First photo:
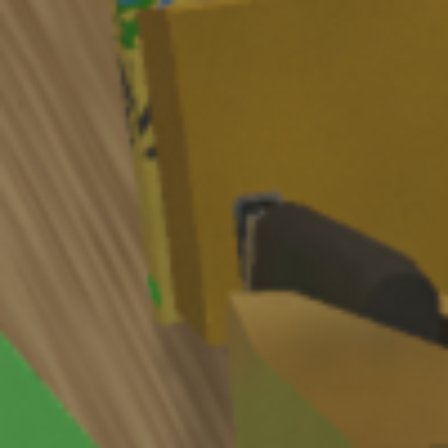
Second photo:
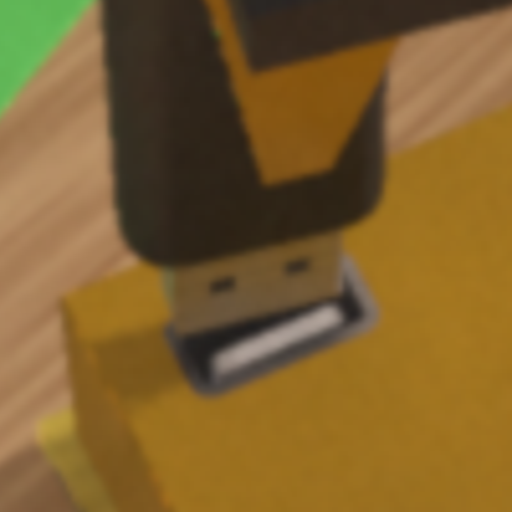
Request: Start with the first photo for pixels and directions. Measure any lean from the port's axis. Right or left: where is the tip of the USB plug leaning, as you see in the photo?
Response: right
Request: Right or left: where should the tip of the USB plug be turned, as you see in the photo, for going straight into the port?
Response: left
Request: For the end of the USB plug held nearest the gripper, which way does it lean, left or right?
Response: left
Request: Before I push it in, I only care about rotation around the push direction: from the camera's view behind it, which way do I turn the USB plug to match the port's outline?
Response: Counterclockwise
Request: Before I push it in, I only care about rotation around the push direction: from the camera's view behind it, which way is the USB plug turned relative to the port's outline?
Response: Clockwise
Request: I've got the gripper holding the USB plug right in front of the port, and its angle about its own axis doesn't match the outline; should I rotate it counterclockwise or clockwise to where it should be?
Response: Rotate it 10° counterclockwise.
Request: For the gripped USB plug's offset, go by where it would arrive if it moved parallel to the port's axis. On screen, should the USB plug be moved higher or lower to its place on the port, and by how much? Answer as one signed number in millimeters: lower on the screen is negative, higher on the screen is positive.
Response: +1.1 mm
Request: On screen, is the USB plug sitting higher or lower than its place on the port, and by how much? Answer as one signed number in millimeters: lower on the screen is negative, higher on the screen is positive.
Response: -1.1 mm
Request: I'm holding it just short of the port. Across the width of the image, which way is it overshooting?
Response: To the left.
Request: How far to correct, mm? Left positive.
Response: -1.3 mm
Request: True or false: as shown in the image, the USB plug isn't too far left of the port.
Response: False
